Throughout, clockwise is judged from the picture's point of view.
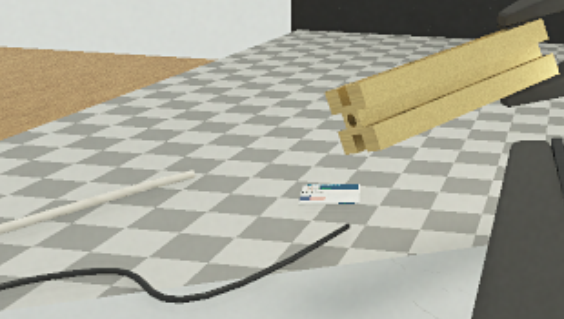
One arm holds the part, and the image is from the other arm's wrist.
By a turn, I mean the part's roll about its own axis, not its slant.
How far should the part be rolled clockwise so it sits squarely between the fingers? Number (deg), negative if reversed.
22.6
